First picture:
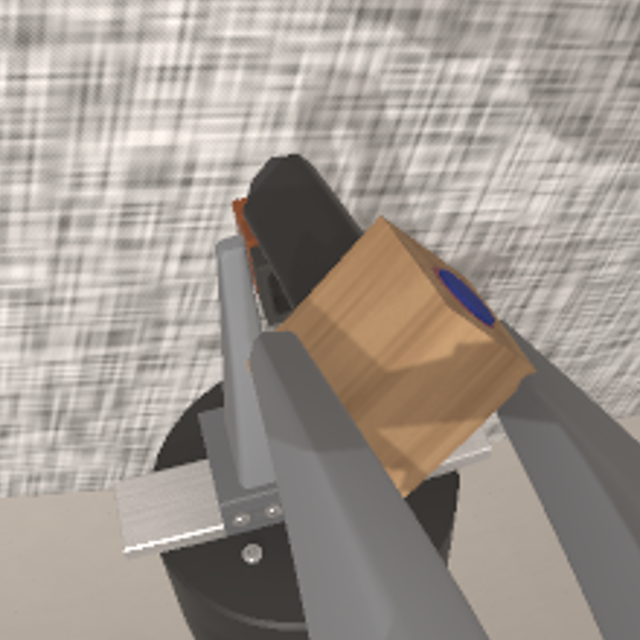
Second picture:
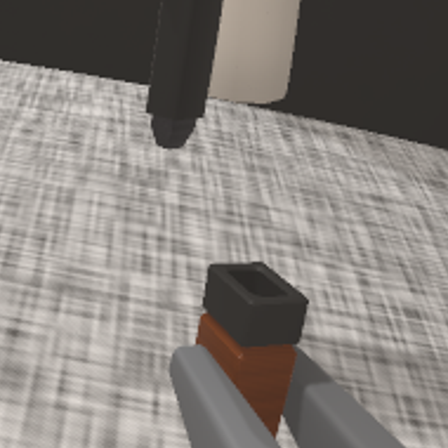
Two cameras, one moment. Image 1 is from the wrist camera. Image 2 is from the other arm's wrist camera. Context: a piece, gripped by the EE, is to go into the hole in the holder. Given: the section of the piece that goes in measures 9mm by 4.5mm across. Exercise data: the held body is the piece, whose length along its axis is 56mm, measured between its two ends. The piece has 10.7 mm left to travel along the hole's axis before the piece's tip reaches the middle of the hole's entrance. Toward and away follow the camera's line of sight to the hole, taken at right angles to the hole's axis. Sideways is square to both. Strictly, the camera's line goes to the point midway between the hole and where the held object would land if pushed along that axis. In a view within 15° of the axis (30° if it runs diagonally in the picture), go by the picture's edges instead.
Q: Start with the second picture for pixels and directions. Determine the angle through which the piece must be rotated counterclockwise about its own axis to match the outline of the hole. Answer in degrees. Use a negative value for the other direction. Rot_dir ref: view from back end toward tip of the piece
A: 53
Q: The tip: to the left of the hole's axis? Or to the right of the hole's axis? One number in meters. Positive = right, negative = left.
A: -0.0165
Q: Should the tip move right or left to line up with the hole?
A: Right
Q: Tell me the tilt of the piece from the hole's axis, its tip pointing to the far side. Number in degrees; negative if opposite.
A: -2
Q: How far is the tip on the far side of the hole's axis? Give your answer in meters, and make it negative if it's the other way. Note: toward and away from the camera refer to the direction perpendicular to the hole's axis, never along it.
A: 0.0288
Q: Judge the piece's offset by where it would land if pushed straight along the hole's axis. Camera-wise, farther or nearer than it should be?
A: Farther
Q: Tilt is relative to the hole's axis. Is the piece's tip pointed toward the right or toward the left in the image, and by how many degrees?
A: Toward the left, 4°
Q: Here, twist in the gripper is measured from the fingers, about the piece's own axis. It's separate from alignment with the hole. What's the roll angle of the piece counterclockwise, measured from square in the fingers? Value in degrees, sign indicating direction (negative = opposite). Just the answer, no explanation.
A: -32
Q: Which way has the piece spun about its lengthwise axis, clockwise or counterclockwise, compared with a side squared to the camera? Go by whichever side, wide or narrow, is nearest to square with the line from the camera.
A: Clockwise
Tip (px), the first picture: (266, 172)
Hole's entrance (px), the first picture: (288, 291)
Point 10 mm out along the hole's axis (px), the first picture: (301, 326)
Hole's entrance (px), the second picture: (257, 280)
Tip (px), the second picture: (169, 146)
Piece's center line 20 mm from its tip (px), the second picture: (188, 29)
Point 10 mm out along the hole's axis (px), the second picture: (269, 211)
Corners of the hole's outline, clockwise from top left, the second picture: (224, 267), (258, 266), (292, 294), (257, 295)
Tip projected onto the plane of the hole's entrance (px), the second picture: (162, 206)
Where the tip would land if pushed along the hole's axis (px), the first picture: (250, 139)
